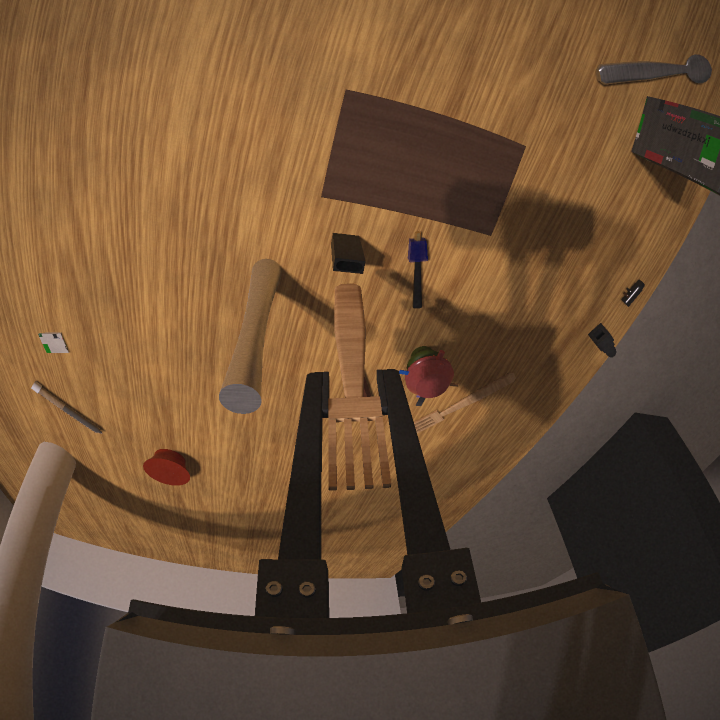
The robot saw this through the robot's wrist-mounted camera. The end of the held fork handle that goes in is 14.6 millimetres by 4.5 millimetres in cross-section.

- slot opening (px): (349, 266)
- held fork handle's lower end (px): (347, 285)
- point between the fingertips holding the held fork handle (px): (352, 374)
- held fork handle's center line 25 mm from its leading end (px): (348, 308)
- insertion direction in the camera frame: [-0.10, -0.65, 0.75]
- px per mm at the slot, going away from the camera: 1.4
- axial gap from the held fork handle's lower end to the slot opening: 27.6 mm
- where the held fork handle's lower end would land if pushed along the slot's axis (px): (344, 264)
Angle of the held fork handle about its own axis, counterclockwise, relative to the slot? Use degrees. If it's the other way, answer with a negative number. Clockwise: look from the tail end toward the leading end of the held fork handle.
10.1
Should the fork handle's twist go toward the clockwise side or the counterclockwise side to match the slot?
clockwise
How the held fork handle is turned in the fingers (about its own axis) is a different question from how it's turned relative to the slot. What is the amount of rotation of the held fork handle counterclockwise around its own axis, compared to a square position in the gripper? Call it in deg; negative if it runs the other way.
0.0
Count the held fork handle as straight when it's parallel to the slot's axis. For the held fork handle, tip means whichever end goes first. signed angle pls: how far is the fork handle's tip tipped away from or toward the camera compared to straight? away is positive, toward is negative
+3.2°
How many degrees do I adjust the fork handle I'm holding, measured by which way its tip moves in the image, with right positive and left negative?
-2.1°
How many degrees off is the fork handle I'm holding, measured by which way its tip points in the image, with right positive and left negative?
2.1°
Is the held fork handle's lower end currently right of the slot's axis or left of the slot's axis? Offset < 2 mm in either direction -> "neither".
left
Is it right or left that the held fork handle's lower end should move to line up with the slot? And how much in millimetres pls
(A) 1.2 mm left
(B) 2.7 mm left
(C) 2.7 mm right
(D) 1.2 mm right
C
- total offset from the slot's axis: 3.3 mm
